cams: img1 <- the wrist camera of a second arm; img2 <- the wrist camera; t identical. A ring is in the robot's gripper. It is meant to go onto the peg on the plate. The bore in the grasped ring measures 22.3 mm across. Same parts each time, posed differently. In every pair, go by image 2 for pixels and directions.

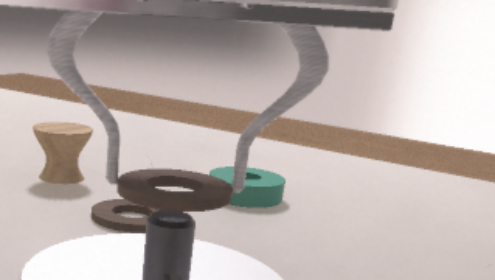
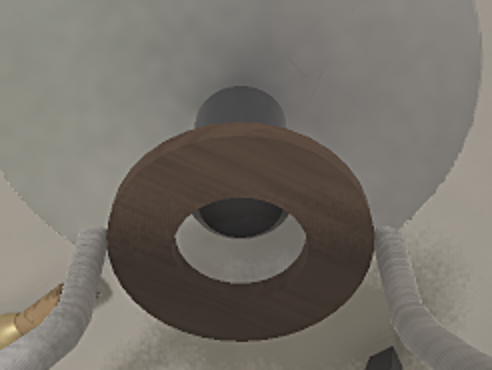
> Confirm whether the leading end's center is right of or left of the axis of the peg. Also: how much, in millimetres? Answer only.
0.0 mm
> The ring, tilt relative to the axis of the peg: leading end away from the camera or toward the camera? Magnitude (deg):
0°
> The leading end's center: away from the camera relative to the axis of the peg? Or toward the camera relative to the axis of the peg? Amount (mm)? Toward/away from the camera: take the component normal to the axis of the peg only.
0.0 mm
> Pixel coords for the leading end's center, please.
[240, 235]
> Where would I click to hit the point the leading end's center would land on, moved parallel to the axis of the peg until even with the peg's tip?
[240, 204]
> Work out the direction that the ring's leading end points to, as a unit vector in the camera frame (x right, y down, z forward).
[-0.01, -0.64, 0.77]
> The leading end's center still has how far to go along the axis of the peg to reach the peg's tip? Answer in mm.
8.7 mm

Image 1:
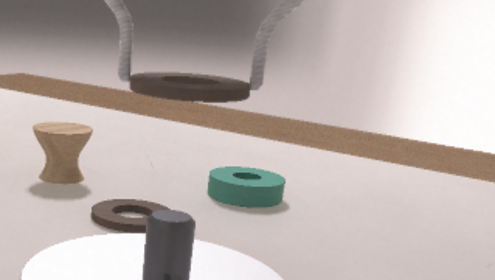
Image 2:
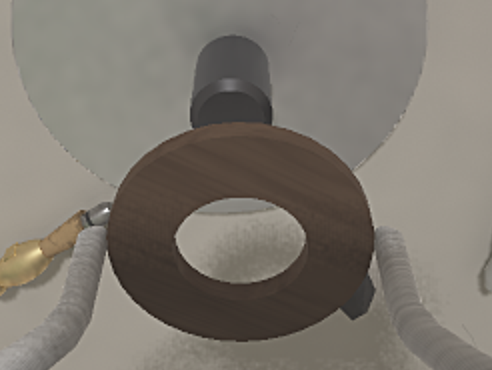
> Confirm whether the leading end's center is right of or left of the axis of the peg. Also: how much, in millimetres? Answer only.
right, 2.1 mm
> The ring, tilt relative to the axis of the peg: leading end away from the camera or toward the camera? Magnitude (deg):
0°
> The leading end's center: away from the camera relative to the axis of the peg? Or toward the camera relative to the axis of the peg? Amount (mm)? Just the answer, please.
toward, 4.3 mm
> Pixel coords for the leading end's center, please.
[240, 235]
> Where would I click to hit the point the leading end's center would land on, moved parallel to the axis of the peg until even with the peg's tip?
[240, 104]
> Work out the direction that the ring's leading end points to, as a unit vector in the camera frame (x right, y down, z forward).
[-0.01, -0.64, 0.77]
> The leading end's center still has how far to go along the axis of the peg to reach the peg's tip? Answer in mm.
46.9 mm

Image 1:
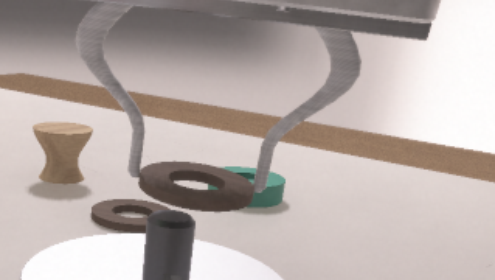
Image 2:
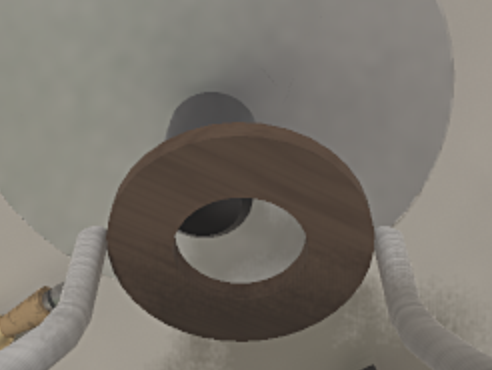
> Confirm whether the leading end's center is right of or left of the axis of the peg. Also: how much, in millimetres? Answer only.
right, 8.0 mm
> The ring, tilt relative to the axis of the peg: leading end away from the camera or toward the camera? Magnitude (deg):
toward, 3°
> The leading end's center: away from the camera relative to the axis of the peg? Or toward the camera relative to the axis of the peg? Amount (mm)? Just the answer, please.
toward, 1.5 mm
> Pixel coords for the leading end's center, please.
[240, 235]
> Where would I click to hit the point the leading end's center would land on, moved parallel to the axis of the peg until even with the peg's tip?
[243, 201]
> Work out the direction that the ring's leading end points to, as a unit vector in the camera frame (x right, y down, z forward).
[-0.01, -0.64, 0.77]
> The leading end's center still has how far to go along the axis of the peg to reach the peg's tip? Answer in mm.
10.7 mm

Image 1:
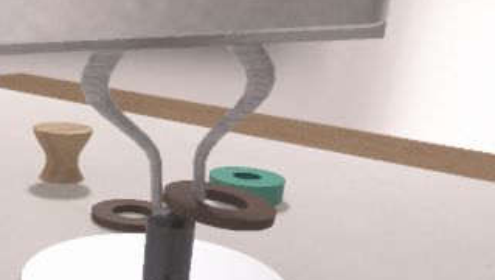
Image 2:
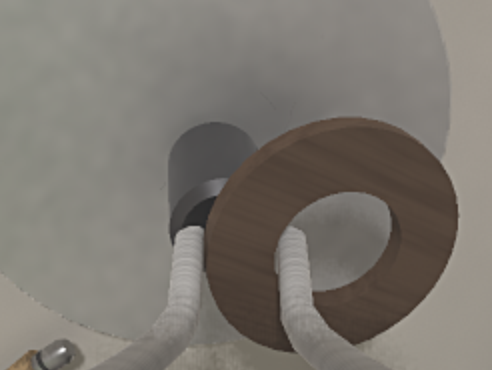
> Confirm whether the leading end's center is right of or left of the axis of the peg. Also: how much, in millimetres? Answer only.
right, 17.2 mm
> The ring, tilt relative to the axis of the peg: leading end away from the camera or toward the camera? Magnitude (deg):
toward, 3°
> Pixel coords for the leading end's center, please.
[331, 238]
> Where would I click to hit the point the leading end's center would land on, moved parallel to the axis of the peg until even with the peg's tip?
[326, 227]
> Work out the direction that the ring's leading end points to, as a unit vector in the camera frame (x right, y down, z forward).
[-0.22, -0.52, 0.83]
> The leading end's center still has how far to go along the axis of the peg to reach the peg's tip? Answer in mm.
3.7 mm

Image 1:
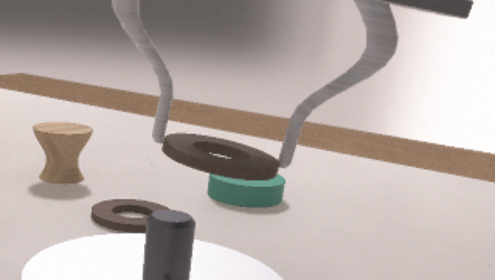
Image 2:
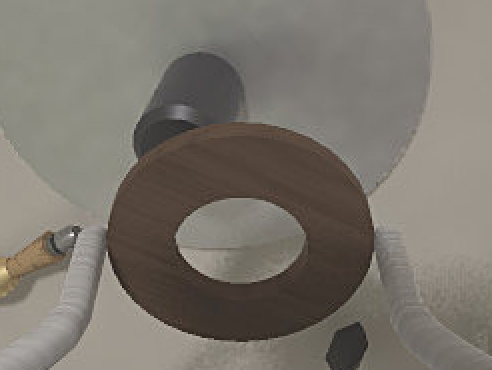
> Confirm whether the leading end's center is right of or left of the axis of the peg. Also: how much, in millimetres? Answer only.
right, 15.5 mm
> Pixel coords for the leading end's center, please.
[240, 235]
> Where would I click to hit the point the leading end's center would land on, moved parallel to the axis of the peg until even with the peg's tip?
[255, 162]
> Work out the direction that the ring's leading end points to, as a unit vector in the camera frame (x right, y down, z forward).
[-0.01, -0.64, 0.77]
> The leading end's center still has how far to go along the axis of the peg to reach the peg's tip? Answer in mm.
23.1 mm

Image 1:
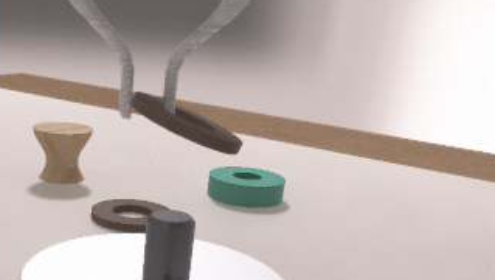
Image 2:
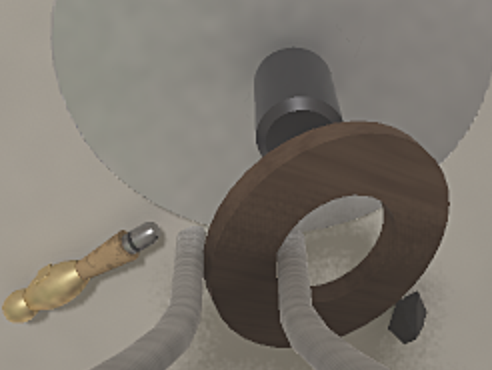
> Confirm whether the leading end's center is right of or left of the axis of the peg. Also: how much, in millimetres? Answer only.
right, 2.0 mm
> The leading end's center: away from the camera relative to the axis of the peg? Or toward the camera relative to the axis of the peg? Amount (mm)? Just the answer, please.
toward, 1.6 mm
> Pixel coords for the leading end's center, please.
[326, 236]
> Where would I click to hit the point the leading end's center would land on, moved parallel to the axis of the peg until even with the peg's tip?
[310, 133]
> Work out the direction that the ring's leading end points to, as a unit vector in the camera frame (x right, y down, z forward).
[-0.35, -0.59, 0.73]
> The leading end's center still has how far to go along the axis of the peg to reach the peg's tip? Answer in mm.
34.0 mm
